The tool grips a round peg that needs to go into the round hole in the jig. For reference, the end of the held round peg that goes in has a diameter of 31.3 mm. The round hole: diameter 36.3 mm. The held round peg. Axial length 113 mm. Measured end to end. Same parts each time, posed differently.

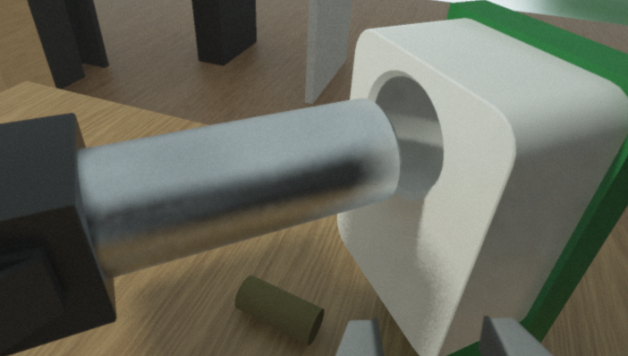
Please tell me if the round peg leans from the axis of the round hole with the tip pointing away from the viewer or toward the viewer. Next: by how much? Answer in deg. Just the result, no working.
0.2 deg toward
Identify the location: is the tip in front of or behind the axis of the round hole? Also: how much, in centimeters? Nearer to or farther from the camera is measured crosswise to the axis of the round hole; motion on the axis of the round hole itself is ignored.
0.15 cm behind
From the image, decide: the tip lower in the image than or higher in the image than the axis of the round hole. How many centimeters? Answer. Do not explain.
0.19 cm lower
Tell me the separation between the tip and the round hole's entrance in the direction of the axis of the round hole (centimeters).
0.85

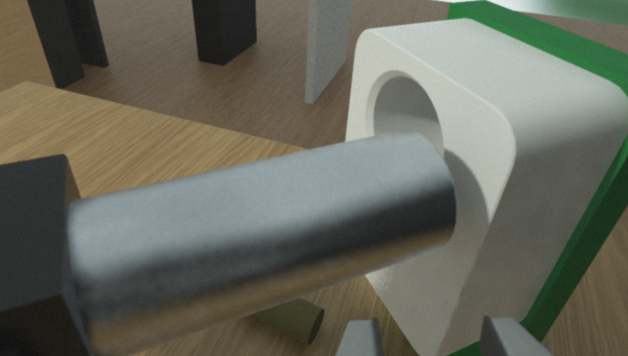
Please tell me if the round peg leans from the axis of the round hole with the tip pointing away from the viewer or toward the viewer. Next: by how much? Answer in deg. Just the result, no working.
0.0 deg
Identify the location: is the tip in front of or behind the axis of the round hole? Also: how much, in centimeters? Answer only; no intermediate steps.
1.73 cm in front
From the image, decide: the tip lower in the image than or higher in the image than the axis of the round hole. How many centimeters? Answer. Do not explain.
1.53 cm lower
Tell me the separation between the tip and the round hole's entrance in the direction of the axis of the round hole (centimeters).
0.93

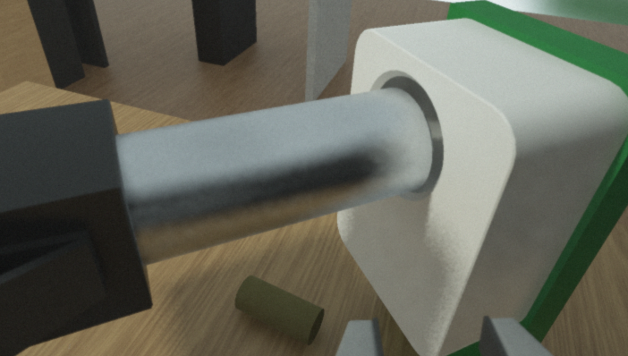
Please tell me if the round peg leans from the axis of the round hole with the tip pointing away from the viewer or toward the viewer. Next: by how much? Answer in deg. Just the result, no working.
0.0 deg
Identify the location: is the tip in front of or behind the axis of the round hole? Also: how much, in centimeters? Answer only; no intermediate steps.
0.20 cm in front
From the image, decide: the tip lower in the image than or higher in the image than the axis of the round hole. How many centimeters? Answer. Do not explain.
0.09 cm lower
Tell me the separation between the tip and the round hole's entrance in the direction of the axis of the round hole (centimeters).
0.02

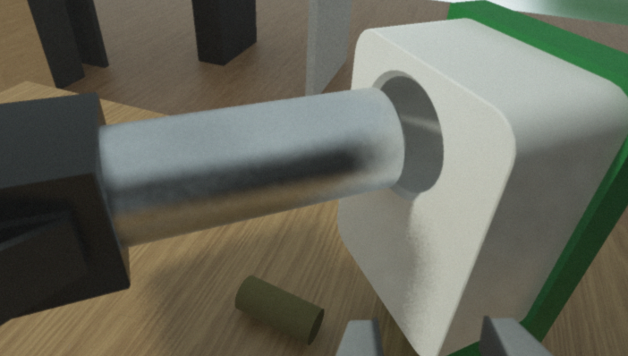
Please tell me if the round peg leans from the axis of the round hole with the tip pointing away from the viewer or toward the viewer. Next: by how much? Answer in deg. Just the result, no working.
2.2 deg toward
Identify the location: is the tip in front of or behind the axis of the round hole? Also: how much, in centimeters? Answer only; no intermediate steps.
0.39 cm behind
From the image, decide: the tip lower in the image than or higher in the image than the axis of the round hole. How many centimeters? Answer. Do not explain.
0.11 cm higher
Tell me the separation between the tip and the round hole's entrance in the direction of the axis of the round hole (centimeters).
0.39

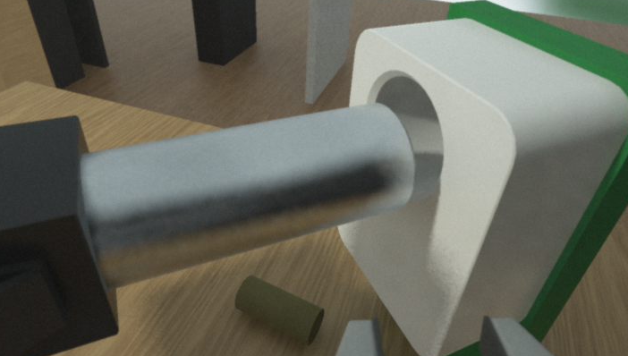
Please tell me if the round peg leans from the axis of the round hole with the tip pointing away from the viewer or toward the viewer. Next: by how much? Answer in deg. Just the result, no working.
0.2 deg toward
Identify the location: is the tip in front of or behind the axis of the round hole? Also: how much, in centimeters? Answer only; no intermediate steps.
0.33 cm in front
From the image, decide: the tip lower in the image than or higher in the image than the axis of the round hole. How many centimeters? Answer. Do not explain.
0.46 cm lower
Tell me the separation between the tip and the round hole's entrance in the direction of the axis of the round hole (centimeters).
0.77
